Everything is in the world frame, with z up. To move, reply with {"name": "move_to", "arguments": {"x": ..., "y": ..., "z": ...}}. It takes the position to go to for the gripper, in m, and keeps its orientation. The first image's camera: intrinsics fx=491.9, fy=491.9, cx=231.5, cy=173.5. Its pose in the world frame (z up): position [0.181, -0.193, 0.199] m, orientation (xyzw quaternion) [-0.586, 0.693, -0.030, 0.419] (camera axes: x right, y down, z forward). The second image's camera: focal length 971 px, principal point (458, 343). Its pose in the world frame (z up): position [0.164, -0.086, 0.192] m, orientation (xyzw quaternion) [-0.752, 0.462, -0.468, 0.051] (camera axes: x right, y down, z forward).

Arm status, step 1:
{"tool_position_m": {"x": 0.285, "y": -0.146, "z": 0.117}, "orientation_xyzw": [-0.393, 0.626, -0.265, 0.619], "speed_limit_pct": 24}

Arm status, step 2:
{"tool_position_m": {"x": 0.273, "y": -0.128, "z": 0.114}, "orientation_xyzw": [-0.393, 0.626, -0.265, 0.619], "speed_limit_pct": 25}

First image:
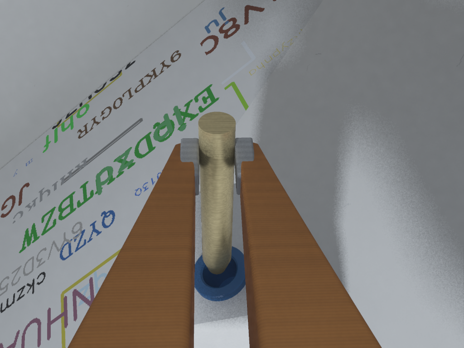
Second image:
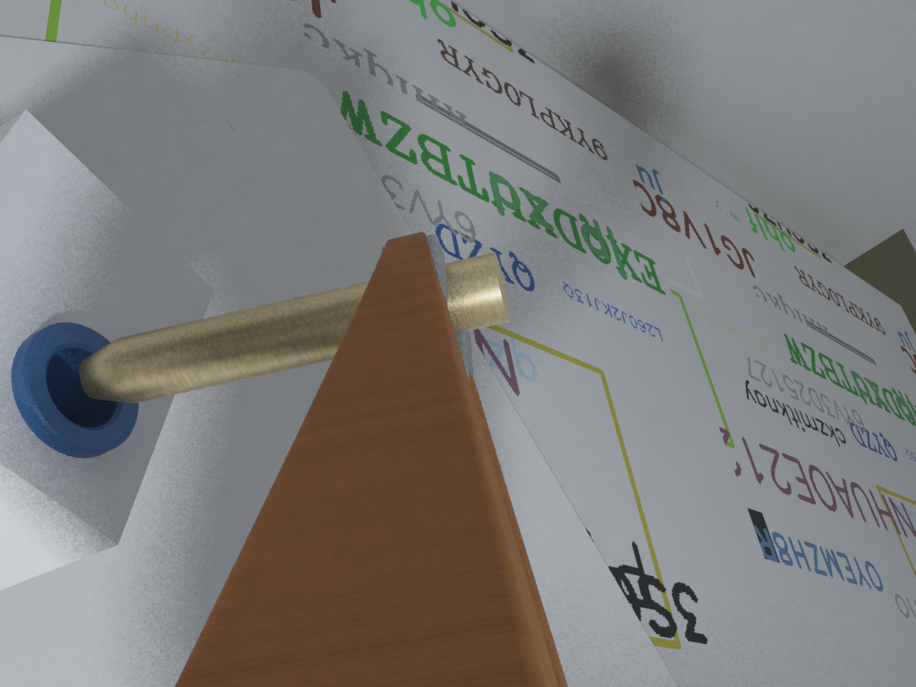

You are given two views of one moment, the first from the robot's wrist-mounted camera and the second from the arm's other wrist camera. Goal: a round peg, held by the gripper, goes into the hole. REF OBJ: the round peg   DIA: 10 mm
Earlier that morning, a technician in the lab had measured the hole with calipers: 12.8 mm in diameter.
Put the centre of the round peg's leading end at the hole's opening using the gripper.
{"name": "move_to", "arguments": {"x": 0.272, "y": -0.128, "z": 0.113}}
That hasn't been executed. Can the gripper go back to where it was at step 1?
{"name": "move_to", "arguments": {"x": 0.285, "y": -0.146, "z": 0.117}}
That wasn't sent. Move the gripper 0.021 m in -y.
{"name": "move_to", "arguments": {"x": 0.273, "y": -0.149, "z": 0.114}}
